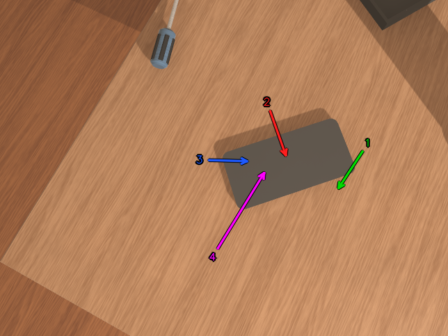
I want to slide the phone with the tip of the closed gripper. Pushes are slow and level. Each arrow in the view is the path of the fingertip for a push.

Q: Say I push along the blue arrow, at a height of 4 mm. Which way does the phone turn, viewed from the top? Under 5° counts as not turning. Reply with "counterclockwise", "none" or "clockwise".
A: none
